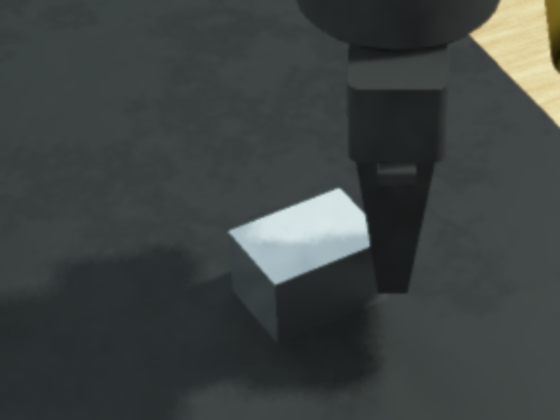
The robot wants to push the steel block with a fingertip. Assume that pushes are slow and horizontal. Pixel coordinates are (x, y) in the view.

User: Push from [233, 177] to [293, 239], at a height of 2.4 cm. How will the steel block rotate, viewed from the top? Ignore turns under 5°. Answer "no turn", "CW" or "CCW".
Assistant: no turn
